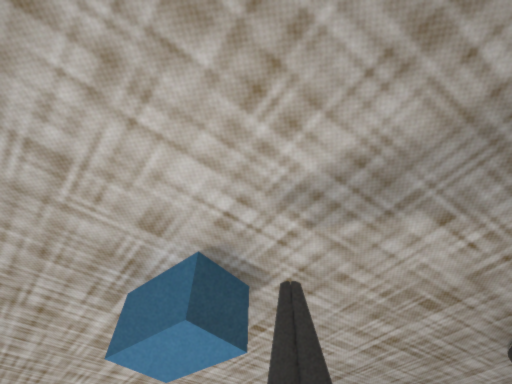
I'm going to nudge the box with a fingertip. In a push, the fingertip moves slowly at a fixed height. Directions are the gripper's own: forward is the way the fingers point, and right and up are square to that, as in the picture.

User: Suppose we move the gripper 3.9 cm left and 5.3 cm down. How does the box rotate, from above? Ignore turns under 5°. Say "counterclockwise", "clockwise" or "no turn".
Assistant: clockwise

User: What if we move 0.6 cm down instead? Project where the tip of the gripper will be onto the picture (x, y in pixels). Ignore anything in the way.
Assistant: [289, 293]

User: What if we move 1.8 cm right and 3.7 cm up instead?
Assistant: [344, 223]
